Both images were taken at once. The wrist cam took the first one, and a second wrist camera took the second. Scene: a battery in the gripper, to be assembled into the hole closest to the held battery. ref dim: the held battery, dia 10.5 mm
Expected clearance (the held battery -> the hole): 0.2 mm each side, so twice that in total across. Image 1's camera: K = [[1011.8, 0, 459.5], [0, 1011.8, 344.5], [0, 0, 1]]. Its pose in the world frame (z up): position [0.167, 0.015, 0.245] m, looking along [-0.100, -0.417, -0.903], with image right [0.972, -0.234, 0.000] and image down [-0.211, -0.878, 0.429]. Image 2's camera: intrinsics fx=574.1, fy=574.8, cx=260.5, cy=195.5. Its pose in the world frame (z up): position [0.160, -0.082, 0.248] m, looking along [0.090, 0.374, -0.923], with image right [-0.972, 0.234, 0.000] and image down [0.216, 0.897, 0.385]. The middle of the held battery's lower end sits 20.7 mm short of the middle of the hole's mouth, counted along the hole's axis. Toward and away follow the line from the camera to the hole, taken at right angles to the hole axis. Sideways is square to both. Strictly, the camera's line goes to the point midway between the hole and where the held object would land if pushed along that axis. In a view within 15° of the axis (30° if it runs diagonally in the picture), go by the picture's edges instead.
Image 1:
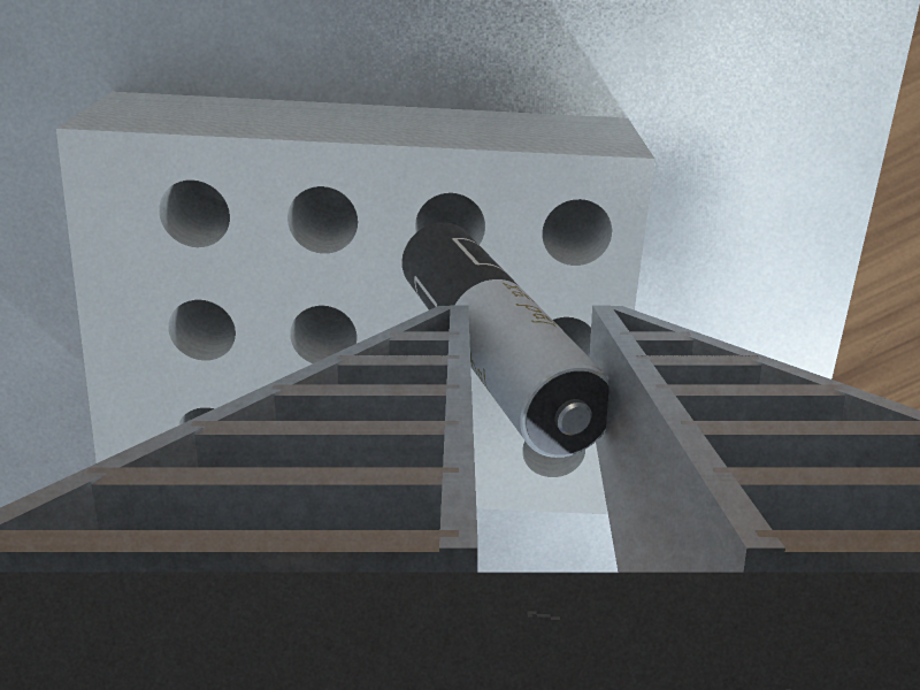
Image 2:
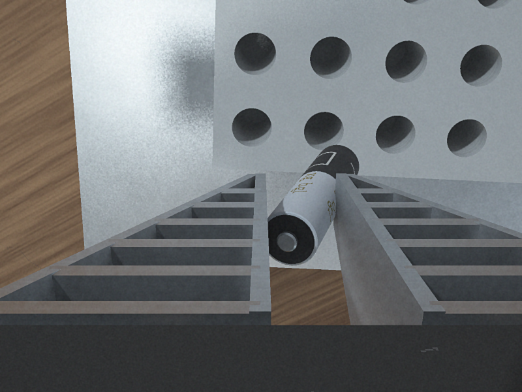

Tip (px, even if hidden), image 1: (438, 258)
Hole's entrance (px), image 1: (450, 226)
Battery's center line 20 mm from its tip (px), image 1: (488, 317)
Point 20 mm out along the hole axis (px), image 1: (449, 273)
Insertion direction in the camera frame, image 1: [0.00, -0.43, 0.90]
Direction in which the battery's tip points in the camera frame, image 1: [-0.32, -0.43, 0.85]
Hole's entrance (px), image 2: (323, 131)
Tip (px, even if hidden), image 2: (338, 165)
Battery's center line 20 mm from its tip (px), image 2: (319, 193)
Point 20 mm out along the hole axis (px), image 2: (332, 154)
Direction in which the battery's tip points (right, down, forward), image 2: [0.32, -0.35, 0.88]
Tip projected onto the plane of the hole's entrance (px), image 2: (328, 140)
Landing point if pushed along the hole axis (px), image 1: (440, 211)

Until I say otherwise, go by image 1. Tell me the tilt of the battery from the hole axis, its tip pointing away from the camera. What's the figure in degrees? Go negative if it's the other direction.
0

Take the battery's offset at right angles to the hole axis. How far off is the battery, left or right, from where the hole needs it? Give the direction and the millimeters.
2 mm left

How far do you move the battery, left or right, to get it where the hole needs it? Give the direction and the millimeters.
2 mm right

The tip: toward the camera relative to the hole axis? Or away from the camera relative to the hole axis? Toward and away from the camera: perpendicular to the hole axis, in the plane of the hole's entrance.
Toward

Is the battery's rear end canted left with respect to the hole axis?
No

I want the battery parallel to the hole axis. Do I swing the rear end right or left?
Left

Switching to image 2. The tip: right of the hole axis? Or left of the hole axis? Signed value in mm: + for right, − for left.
0
